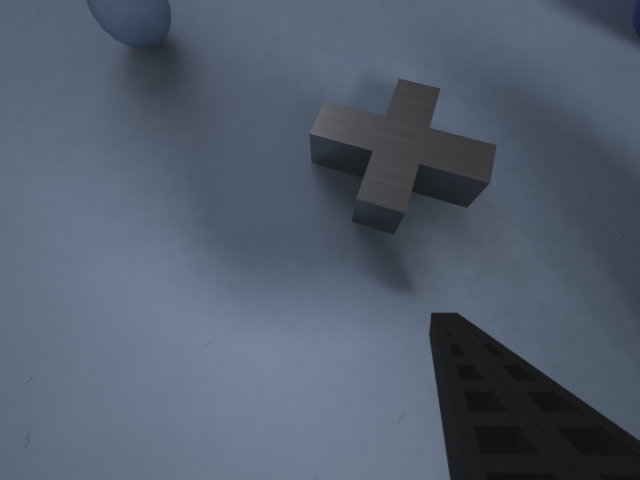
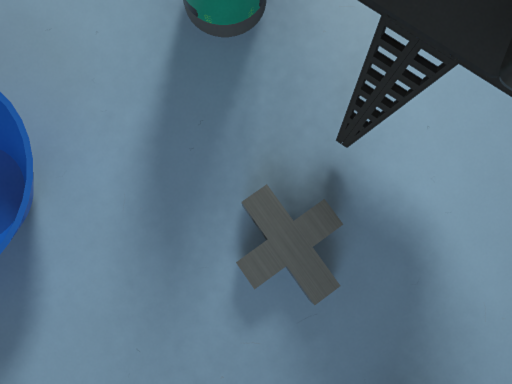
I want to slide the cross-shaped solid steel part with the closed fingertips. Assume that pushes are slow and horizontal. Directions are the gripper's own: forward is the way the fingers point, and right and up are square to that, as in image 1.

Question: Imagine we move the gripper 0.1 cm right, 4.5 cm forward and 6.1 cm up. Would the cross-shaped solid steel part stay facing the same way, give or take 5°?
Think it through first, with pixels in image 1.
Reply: The push goes from [443, 323] to [420, 148].
In image 1, it goes mostly up.
The center of mass is at [396, 154]. Projected to the push's height, it's at [398, 147].
The push's line passes right of the center of mass.
Pushing up, right of the center of mass, turns it counterclockwise.
Answer: No

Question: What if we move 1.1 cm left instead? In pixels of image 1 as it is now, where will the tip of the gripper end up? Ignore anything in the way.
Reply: [411, 323]
